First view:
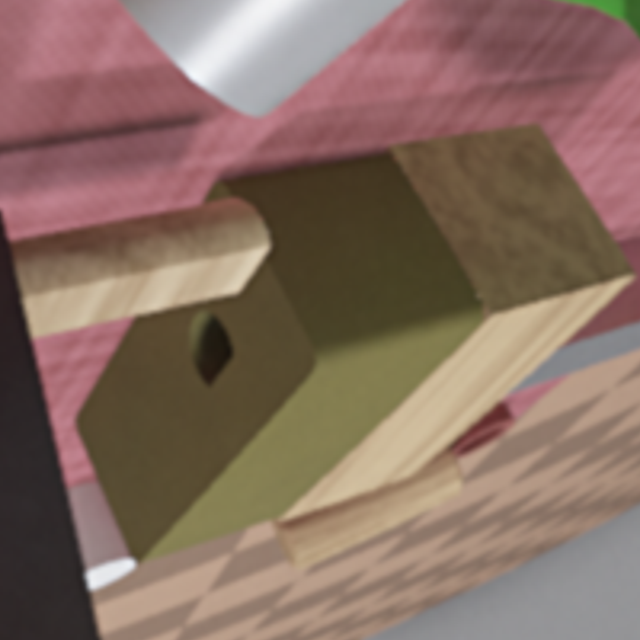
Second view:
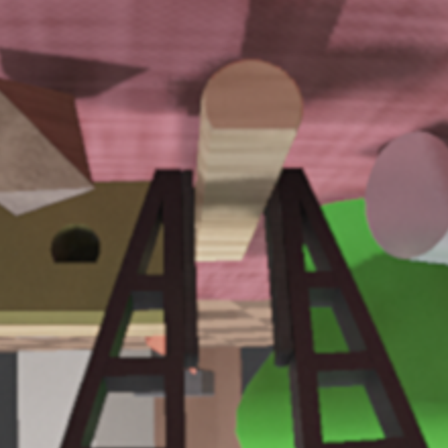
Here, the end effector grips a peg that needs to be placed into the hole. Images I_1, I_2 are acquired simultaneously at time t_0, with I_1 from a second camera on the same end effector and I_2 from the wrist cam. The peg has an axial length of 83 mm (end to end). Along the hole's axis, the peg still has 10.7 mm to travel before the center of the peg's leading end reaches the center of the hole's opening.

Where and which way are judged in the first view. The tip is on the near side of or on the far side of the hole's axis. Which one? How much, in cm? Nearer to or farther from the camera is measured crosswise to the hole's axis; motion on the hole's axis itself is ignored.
near side, 3.1 cm
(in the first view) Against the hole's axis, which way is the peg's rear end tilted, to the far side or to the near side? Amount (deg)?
0.0 deg
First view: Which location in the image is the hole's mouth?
[211, 352]
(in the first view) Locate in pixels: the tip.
[243, 246]
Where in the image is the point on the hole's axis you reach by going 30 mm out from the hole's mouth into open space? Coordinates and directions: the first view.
[32, 396]
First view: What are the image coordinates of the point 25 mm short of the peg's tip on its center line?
[64, 283]
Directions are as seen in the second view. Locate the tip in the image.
[218, 245]
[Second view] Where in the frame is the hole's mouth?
[75, 248]
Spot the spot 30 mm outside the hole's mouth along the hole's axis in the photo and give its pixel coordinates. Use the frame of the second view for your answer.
[55, 219]
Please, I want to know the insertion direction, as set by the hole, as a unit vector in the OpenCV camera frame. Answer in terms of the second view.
[-0.06, 0.22, 0.97]
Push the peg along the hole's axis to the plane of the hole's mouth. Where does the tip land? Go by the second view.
[216, 254]
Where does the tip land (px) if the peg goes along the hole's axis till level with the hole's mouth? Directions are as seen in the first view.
[311, 232]
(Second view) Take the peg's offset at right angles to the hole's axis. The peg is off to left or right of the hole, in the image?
Right
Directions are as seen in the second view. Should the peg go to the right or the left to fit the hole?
It should go to the left.
